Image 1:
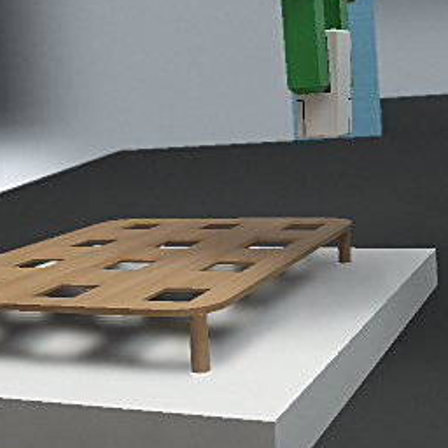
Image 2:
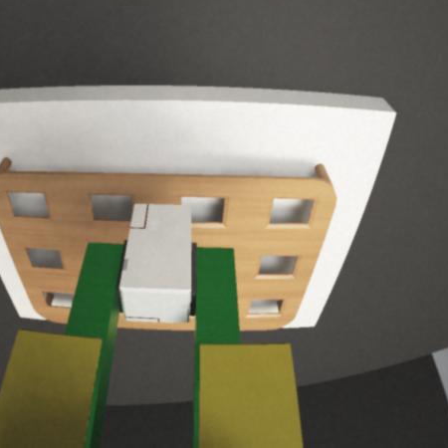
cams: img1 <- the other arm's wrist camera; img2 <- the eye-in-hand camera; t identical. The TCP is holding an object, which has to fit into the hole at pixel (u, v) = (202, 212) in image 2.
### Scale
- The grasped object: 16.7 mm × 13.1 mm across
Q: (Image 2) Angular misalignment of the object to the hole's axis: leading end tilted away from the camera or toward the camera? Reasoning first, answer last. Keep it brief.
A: If it were straight, the object would be seen about 43° from end-on
It's seen about 40° from end-on
Its rear end leans 43 - 40 = 3° toward the camera, so its leading end points away from the camera
So: Away
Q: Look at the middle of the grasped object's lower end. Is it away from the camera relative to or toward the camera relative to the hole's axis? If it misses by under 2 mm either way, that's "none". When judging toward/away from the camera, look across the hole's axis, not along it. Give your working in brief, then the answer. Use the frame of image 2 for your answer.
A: Image 2: leading end at [163, 220], hole at [202, 212]
Image 1: leading end at [325, 135], hole at [227, 264]
Let g be the gap along the axis, d the offset away from image 2's camera, and s the offset to the right in image 2
s ≈ -14.0 mm
In image 2 it looks 2.1 mm out along the axis: 0.66 g + 0.75 d + 0.05 s = 2.1
In image 1 it looks 38.7 mm out along the axis: 0.98 g + 0.07 d - 0.17 s = 38.7
Solving: g = 39.3 mm, d = -30.8 mm
So: Toward
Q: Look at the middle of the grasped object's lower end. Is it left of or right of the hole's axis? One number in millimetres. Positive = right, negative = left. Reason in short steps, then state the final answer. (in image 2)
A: Leading end at [163, 220], hole at [202, 212]
Gap along the axis ≈ 39.1 mm
Pushed straight in, it lands at [169, 150]
Its miss has a component of 34.4 px left
Scale that way ≈ 2.46 px/mm
Offset = 34.4 / 2.46 = 14.0 mm
So: -14.0
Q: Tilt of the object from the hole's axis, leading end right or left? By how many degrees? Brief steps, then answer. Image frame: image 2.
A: Leading end at [163, 220]
30 mm back along its center line: [156, 296]
If it were straight, that would be at [157, 300]
The difference has a component of 0.1 px left
At about 3.98 px/mm, that's 0.1 / 3.98 = 0.0 mm
Its rear end leans asin(0.0 / 30) = 0° that way
So: 0 degrees
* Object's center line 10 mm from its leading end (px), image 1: [324, 104]
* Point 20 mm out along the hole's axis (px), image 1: [223, 202]
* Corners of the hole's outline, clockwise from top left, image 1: [194, 269], [216, 258], [258, 259], [238, 270]
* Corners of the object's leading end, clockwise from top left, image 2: [137, 204], [189, 205], [188, 235], [139, 233]
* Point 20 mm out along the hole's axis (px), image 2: [203, 245]
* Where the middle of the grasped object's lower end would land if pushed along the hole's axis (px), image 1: [332, 257]
